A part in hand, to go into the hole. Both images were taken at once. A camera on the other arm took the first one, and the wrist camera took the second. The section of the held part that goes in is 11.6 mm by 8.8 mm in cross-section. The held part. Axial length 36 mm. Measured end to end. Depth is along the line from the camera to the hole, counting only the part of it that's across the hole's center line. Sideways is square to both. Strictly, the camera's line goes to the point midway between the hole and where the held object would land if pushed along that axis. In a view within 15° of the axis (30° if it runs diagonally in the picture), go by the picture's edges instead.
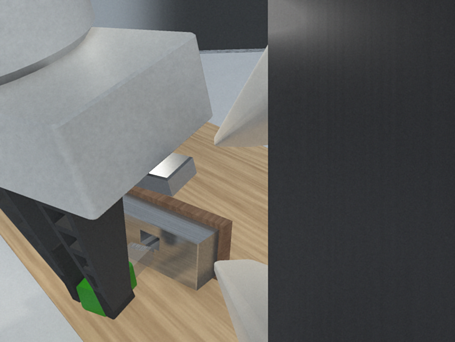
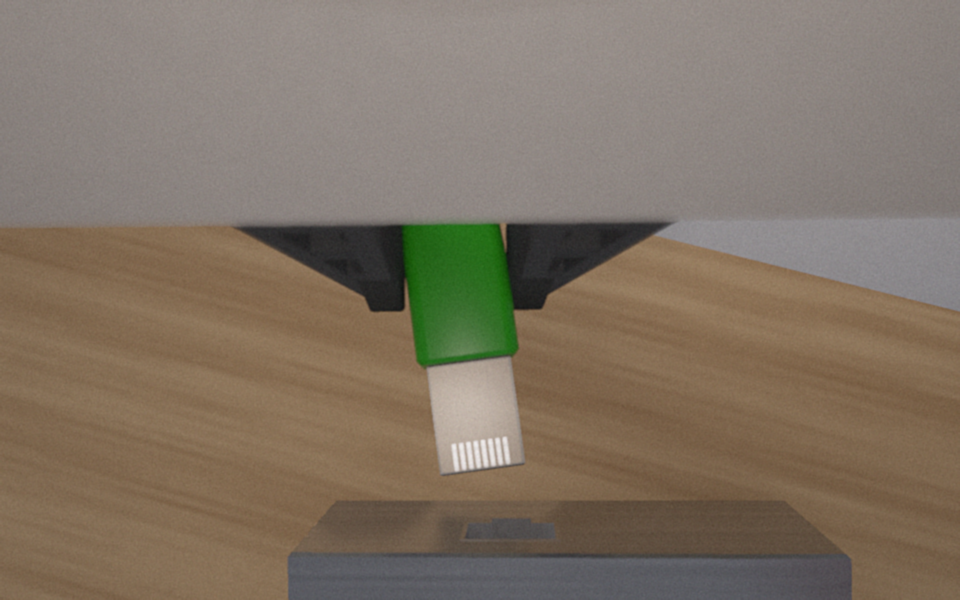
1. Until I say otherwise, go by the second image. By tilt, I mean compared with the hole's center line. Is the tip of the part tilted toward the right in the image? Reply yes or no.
yes
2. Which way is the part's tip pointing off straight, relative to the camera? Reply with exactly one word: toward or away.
toward
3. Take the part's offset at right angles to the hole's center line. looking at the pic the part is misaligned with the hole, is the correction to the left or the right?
to the right
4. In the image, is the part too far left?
Yes
